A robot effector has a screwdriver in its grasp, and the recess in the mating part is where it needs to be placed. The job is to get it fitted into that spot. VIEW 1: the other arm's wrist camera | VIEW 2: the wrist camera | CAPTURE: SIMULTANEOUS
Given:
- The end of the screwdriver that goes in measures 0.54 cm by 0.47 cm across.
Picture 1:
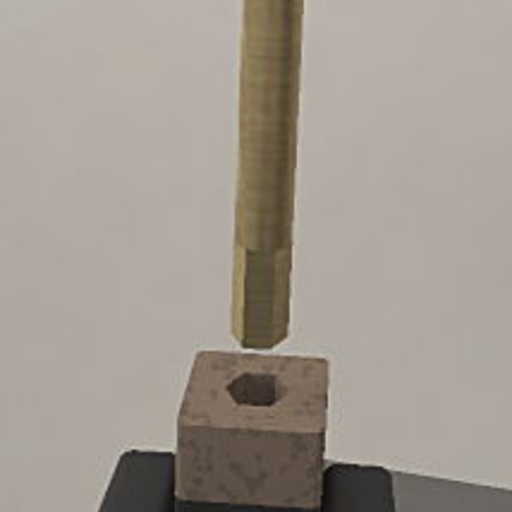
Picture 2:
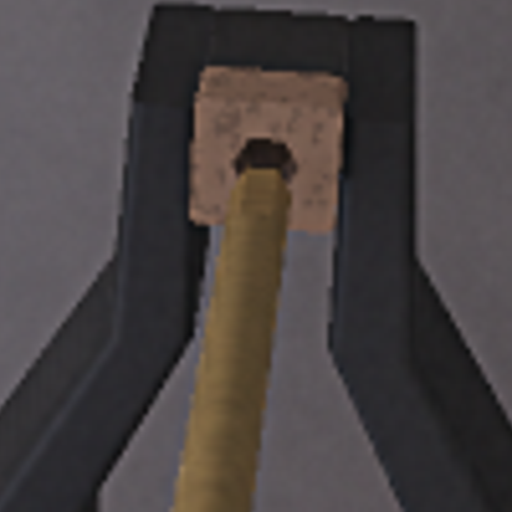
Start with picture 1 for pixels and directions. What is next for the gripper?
It's lined up and straight, so push it straight in.
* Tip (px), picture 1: (259, 337)
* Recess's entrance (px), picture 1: (257, 389)
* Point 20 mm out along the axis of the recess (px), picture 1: (265, 190)
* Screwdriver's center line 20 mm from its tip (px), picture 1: (267, 134)
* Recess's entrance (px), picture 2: (265, 166)
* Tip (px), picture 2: (261, 191)
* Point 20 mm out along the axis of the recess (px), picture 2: (250, 266)
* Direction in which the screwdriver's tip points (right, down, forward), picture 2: [0.07, -0.35, 0.93]
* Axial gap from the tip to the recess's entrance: 5.3 mm
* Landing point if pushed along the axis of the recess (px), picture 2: (265, 166)
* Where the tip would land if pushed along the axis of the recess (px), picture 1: (257, 389)
